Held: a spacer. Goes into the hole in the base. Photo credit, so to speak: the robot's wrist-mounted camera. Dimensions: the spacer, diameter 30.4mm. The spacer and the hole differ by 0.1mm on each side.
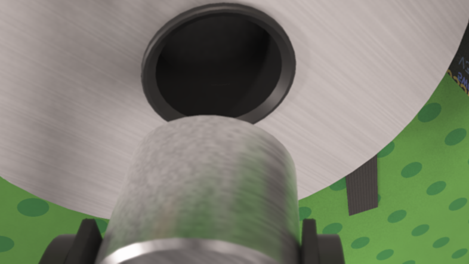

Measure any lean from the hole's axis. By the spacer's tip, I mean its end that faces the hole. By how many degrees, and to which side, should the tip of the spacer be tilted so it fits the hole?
13° to the left

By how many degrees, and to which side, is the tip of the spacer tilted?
13° to the right

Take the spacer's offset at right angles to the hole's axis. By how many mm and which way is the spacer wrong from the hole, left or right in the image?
5.9 mm left

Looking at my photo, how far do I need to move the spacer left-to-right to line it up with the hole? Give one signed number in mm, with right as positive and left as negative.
+5.9 mm

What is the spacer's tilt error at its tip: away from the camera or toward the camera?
The tip is off by 2° away from the camera.
